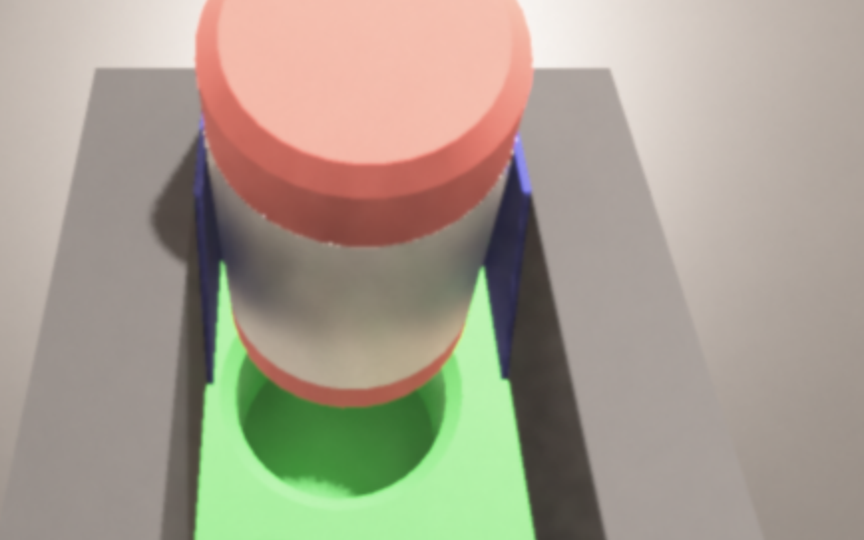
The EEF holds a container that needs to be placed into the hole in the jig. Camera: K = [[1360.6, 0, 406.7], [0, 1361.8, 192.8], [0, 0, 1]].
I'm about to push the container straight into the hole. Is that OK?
Yes. It's lined up and straight, so push it straight in.
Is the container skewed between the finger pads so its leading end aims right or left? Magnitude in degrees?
0°
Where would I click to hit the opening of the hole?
x=341, y=389
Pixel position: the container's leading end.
x=349, y=298
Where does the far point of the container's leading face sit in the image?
x=356, y=207
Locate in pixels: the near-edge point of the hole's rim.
x=334, y=494
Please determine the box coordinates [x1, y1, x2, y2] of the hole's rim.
[235, 291, 447, 494]
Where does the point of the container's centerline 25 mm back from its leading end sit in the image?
x=355, y=202
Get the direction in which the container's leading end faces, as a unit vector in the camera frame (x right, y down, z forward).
[-0.06, 0.46, 0.89]
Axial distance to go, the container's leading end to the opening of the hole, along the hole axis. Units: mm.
31.5 mm
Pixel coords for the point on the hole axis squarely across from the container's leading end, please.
x=347, y=299
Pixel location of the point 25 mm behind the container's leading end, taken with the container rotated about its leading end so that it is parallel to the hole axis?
x=356, y=200
